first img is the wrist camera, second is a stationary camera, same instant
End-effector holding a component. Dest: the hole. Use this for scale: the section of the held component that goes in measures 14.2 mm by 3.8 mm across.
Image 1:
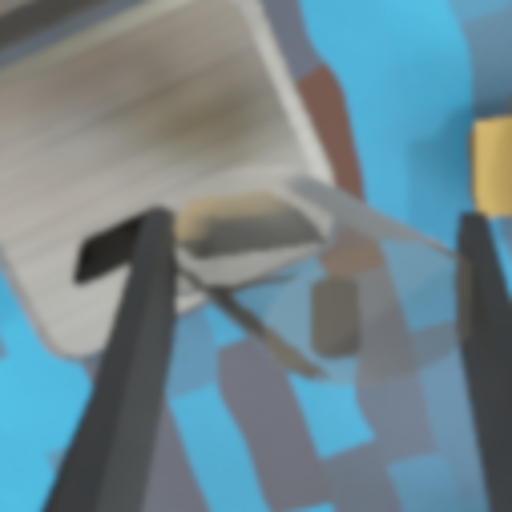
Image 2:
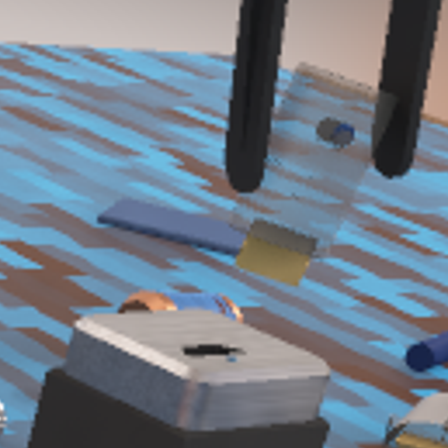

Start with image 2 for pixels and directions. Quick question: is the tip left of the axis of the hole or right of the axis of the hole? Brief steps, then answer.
Tip at (261, 274), hole at (209, 350)
Gap along the axis ≈ 13.1 mm
Pushed straight in, it lands at (241, 342)
Its miss has a component of 28.9 px right
Scale that way ≈ 5.52 px/mm
Offset = 28.9 / 5.52 = 5.2 mm
Final answer: Right
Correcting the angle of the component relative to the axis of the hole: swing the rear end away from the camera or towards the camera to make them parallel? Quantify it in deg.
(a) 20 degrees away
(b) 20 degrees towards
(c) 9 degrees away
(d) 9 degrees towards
d
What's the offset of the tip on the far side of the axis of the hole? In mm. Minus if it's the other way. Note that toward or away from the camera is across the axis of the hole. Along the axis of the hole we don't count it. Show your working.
Image 2: tip at (261, 274), hole at (209, 350)
Image 1: tip at (229, 212), hole at (129, 241)
Let g be the gap along the axis, d the offset away from image 2's camera, and s the offset to the right in image 2
s ≈ 5.2 mm
In image 2 it looks 15.4 mm out along the axis: 0.97 g + 0.25 d = 15.4
In image 1 it looks -0.5 mm out along the axis: 0.33 g - 0.74 d + 0.59 s = -0.5
Solving: g = 13.1 mm, d = 10.7 mm
Final answer: 10.7
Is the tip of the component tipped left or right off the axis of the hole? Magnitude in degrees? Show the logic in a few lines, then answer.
Tip at (261, 274)
30 mm back along its center line: (331, 118)
If it were straight, that would be at (308, 114)
The difference has a component of 24.2 px right
At about 5.71 px/mm, that's 24.2 / 5.71 = 4.2 mm
Its rear end leans asin(4.2 / 30) = 8° that way, so its tip points left
Final answer: Left, 8 degrees
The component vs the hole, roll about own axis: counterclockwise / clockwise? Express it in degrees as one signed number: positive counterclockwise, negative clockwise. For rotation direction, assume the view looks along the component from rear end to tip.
-23
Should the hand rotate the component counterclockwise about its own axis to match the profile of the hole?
Yes
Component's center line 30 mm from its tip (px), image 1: (343, 289)
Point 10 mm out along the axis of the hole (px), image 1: (136, 271)
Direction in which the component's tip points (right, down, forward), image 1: [-0.40, -0.27, 0.88]
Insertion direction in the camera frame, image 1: [-0.21, -0.35, 0.91]
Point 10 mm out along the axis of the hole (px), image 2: (224, 298)
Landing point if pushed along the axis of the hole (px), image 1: (213, 176)
